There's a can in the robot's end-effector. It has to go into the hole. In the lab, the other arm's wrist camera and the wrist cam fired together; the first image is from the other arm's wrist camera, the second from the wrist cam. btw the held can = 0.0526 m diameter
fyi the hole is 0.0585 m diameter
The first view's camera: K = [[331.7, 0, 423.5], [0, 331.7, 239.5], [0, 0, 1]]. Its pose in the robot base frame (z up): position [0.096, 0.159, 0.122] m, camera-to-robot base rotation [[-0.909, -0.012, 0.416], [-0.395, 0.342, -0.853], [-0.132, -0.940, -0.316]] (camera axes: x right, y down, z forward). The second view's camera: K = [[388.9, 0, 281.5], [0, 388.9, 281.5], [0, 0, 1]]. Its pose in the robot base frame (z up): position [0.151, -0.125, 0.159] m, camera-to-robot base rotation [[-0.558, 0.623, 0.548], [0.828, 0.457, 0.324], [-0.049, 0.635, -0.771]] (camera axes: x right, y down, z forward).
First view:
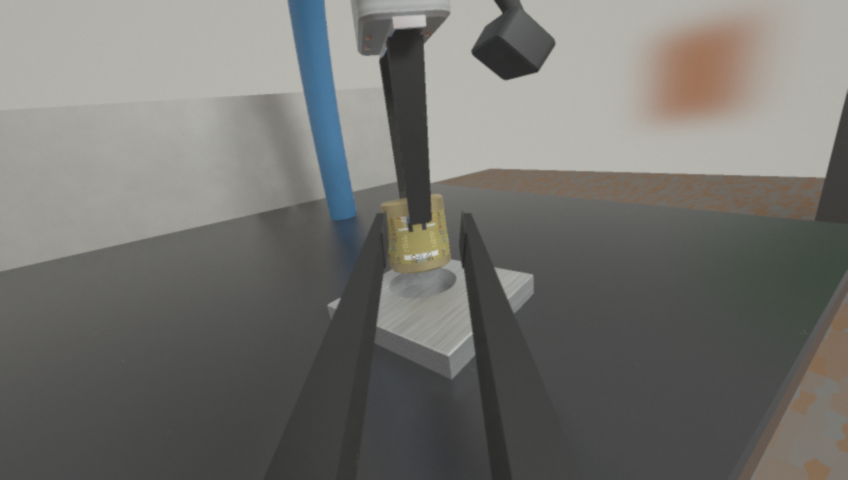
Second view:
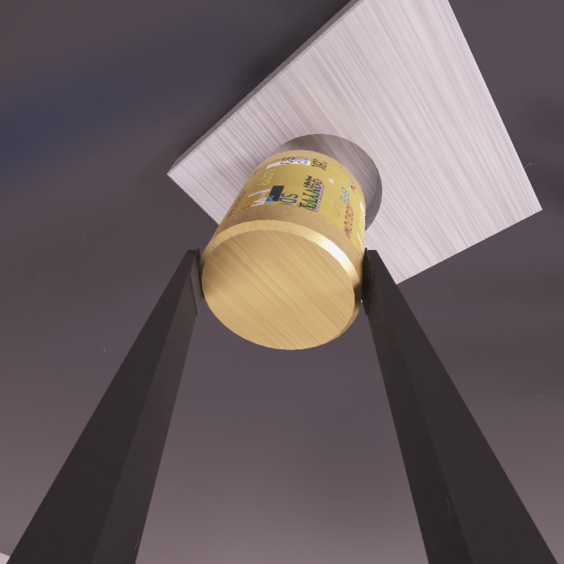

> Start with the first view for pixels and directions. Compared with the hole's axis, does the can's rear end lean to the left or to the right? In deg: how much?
0 deg
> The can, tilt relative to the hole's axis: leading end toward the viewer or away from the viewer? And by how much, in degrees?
8 deg toward
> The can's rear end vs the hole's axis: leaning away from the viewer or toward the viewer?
away
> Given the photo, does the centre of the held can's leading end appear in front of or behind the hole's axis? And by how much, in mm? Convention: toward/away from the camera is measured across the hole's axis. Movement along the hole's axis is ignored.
6.4 mm behind
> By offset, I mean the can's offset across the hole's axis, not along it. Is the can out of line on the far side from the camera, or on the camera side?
On the far side from the camera, 6.4 mm.
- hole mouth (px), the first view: (422, 281)
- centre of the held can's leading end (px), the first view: (421, 264)
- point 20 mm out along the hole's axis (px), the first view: (419, 260)
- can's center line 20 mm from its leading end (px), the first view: (417, 242)
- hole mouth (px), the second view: (316, 199)
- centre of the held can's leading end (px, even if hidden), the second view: (302, 209)
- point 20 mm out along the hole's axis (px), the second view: (317, 221)
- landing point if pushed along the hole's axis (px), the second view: (302, 195)
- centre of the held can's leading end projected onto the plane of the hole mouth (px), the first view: (423, 278)
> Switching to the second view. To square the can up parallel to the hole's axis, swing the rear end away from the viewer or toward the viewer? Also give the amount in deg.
1 deg away
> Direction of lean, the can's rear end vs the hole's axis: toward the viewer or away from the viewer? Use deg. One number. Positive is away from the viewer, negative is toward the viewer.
-1
